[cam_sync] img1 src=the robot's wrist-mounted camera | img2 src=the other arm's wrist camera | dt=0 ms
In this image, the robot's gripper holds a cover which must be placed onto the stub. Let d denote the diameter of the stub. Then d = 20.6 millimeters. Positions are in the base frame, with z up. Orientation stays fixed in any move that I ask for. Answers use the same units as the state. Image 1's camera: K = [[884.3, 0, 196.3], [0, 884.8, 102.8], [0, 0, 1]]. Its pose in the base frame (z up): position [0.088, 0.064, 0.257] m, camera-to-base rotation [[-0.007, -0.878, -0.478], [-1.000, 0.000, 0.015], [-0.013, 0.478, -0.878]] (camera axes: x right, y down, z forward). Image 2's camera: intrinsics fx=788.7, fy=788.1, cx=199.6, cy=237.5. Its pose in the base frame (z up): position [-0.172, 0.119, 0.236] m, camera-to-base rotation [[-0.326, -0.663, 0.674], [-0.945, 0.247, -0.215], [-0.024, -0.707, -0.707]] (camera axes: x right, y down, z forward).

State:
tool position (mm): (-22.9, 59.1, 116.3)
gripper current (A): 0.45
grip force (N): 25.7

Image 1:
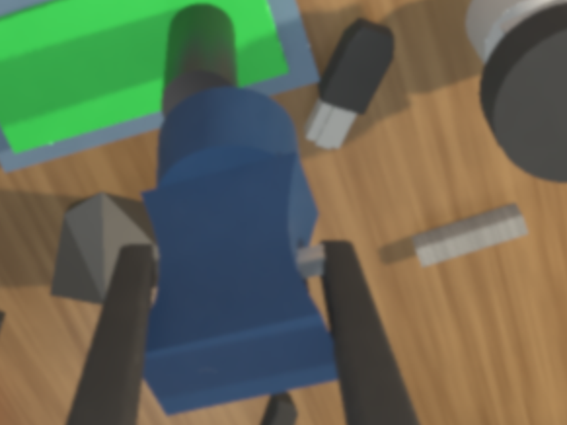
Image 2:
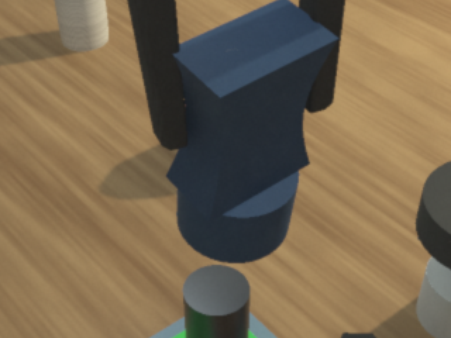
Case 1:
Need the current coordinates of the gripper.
(-22.9, 59.1, 116.3)
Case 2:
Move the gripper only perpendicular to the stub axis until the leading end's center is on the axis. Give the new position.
(-26.6, 65.6, 116.3)
